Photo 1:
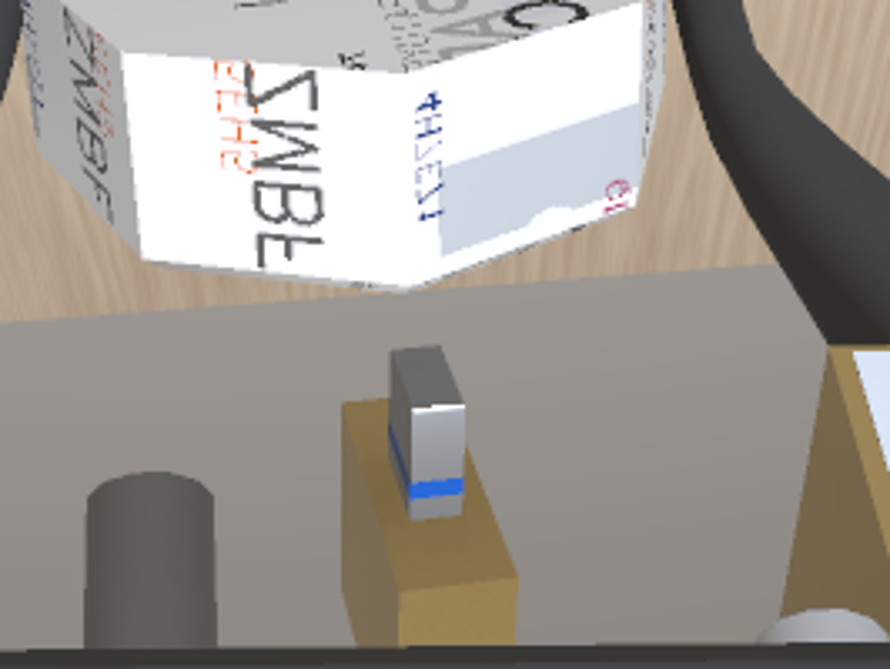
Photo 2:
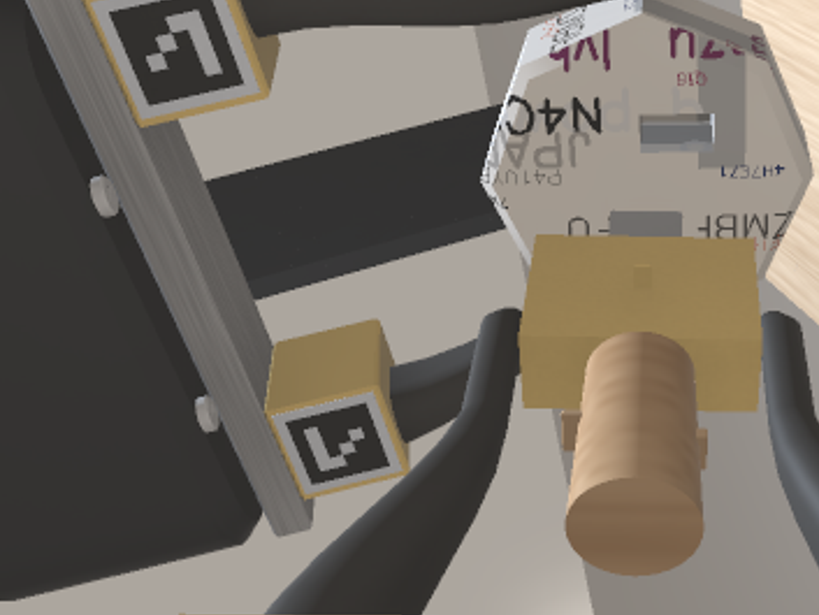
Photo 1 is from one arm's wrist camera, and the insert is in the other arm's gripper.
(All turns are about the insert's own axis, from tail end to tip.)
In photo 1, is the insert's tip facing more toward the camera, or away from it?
toward
